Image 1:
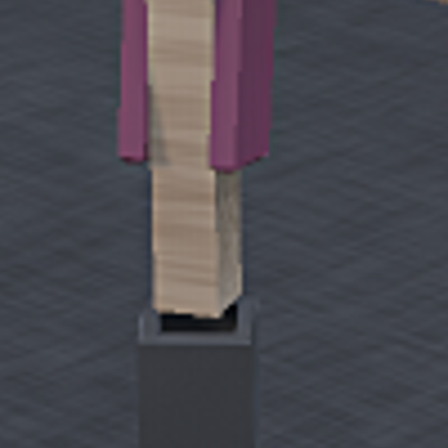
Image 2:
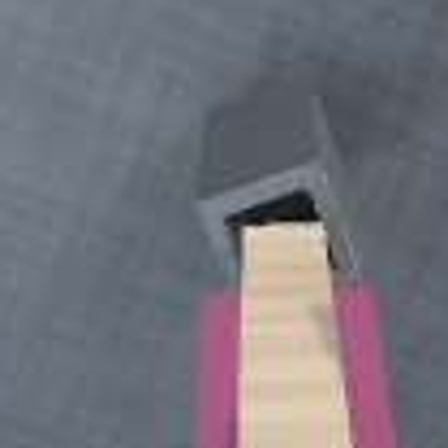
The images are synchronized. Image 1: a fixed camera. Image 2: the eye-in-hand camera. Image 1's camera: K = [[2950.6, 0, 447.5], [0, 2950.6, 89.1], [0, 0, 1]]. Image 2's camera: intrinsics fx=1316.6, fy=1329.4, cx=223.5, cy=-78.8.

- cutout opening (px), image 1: (198, 318)
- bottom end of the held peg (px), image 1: (198, 301)
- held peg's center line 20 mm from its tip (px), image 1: (195, 157)
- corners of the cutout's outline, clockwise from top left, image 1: (163, 304), (238, 304), (234, 333), (157, 333)
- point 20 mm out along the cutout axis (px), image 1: (195, 174)
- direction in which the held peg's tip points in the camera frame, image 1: [-0.01, 0.95, 0.31]
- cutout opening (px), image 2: (280, 243)
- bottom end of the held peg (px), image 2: (285, 262)
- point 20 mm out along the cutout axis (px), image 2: (283, 326)
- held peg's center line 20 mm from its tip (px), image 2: (289, 349)
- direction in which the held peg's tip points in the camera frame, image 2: [0.02, -0.16, 0.99]
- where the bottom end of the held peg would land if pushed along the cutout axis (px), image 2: (285, 255)
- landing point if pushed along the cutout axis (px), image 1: (198, 314)

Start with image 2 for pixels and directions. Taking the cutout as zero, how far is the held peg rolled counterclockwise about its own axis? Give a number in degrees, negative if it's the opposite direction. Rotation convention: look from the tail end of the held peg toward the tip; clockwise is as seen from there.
-17

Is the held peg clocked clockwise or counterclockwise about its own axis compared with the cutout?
clockwise

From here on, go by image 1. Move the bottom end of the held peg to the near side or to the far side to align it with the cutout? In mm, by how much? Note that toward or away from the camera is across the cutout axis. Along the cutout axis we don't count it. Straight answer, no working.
near side, 2 mm

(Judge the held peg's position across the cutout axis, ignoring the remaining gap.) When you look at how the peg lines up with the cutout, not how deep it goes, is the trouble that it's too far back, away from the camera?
Yes
